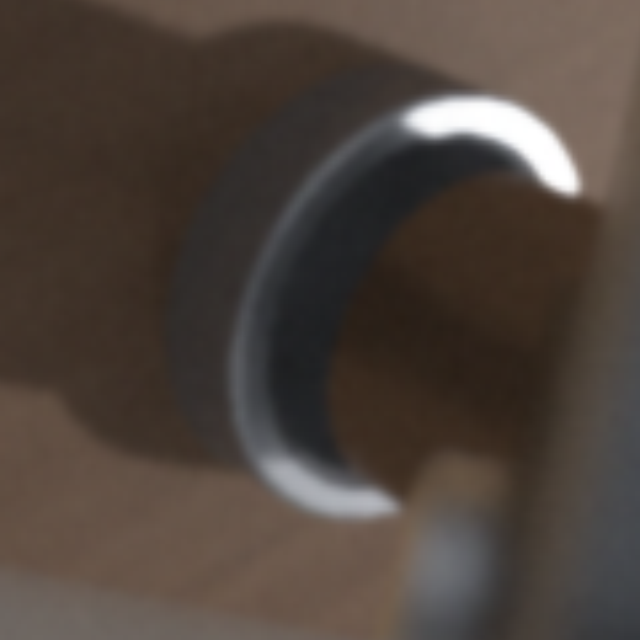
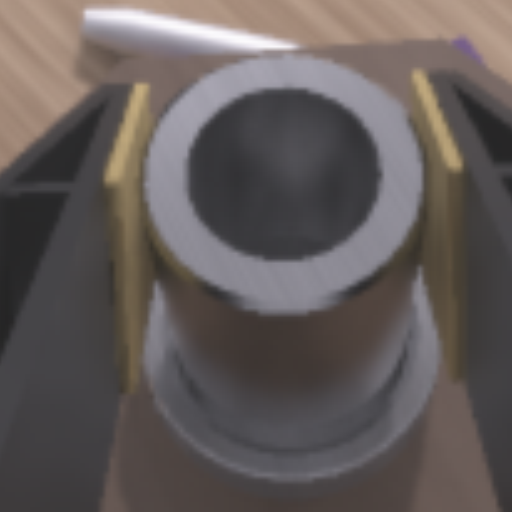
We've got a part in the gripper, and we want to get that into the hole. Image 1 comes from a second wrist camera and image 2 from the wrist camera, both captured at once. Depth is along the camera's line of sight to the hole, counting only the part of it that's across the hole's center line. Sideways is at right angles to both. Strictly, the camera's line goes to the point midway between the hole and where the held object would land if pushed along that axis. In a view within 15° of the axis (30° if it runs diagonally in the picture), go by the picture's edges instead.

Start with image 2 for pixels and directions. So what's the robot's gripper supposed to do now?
It's lined up and straight, so slide it straight in.
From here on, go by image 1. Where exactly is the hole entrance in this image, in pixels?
(422, 312)
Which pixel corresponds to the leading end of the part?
(469, 337)
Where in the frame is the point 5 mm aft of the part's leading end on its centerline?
(524, 367)
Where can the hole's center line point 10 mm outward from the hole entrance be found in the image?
(531, 371)
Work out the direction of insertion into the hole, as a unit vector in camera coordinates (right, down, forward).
[-0.75, -0.33, 0.57]
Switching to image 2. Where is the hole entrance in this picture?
(289, 325)
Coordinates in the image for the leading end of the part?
(289, 308)
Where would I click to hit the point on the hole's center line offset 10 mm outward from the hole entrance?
(288, 284)
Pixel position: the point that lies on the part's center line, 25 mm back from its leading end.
(283, 186)
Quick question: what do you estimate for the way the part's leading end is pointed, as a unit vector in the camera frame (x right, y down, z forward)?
[0.04, 0.57, 0.82]
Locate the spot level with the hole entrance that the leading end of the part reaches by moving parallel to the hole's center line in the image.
(289, 325)
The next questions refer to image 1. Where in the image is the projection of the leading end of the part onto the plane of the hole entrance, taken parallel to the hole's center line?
(422, 312)
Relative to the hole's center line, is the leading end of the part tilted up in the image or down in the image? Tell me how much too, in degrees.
0°
